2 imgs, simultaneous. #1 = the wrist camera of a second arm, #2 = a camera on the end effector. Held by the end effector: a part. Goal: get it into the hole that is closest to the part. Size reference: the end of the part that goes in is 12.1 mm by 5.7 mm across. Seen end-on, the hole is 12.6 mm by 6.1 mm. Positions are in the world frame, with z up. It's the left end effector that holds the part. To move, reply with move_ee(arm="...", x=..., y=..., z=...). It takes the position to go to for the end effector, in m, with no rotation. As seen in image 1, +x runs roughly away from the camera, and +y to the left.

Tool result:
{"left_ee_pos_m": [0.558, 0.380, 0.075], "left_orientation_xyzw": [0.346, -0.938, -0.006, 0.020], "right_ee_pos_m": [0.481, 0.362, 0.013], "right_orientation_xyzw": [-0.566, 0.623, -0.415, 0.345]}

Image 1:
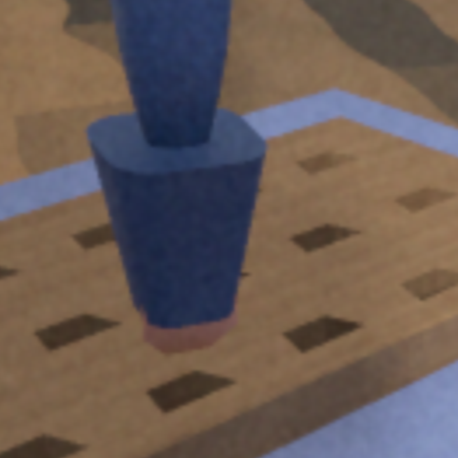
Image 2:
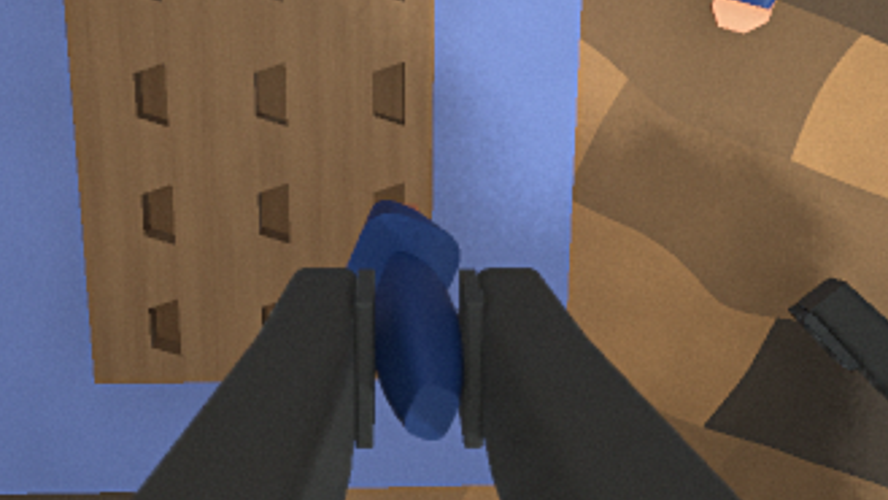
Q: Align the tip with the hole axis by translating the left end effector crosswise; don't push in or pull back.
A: move_ee(arm="left", x=0.558, y=0.380, z=0.075)
